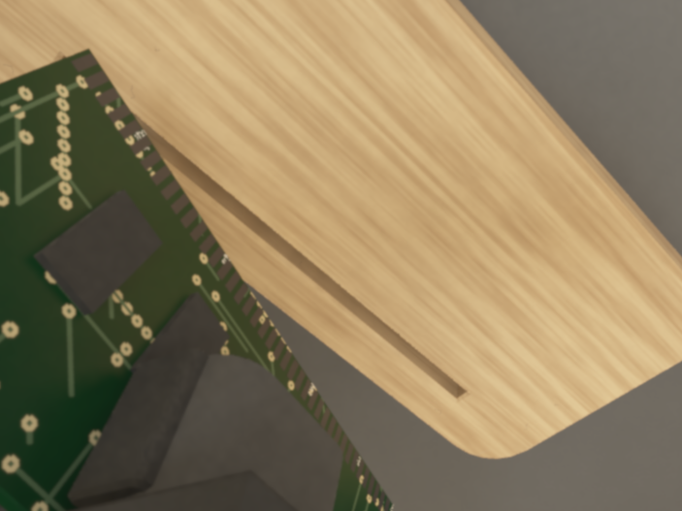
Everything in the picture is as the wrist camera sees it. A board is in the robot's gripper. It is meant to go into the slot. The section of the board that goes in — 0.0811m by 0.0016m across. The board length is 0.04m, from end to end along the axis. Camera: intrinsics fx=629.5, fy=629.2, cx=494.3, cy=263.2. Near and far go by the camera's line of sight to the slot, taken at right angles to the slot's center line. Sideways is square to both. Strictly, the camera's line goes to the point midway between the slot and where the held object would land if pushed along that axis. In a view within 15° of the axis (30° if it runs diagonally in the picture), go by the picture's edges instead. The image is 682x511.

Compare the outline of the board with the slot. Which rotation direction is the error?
Clockwise

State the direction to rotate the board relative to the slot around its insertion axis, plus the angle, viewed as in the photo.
counterclockwise, 22.4°

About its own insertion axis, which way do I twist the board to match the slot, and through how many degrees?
Counterclockwise, through 22.4 degrees.

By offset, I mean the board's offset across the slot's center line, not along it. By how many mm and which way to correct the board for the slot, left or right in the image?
3 mm left

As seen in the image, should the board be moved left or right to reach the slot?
Left
